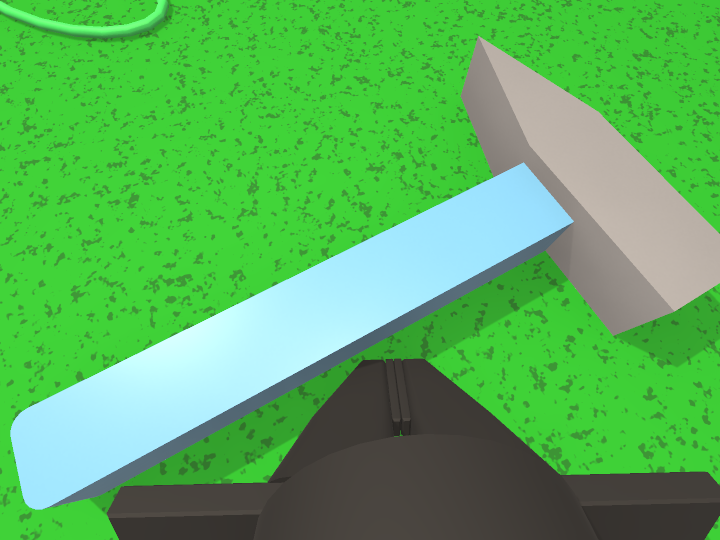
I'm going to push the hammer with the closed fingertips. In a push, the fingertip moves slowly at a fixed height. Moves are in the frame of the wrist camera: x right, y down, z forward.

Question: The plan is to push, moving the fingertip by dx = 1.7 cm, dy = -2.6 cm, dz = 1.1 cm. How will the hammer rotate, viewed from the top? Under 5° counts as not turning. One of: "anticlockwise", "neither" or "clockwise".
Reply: clockwise

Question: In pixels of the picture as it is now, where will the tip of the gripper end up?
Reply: (443, 278)

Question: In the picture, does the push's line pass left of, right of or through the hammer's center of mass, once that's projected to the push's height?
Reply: Left of it

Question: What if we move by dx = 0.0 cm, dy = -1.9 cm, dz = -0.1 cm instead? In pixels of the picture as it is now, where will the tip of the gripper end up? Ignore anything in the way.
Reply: (392, 300)

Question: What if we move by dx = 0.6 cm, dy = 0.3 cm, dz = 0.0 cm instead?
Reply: (414, 376)

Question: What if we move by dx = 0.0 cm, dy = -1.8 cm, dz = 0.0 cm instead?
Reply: (393, 304)
